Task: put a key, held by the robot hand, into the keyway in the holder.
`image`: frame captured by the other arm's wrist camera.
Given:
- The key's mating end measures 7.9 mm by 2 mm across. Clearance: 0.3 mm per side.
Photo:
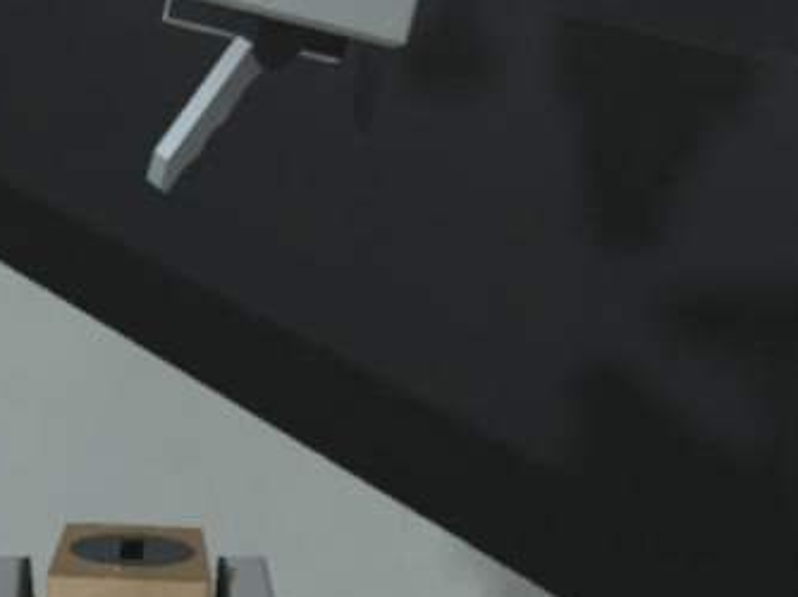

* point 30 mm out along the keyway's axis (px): (139, 272)
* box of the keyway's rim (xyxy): [118, 539, 144, 561]
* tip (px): (156, 185)
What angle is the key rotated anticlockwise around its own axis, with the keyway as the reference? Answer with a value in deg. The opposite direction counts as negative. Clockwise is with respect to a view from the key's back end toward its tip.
-20
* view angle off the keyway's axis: 76 degrees
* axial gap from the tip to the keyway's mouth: 40.0 mm
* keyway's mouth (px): (132, 549)
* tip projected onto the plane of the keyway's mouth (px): (146, 552)
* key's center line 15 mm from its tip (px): (231, 81)
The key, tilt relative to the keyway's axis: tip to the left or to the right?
left
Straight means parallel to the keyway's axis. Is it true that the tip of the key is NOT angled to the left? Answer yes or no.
no
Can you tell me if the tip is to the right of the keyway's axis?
yes
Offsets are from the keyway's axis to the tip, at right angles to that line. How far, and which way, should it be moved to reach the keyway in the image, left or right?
1.6 mm left
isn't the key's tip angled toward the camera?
no
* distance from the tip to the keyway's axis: 1.8 mm
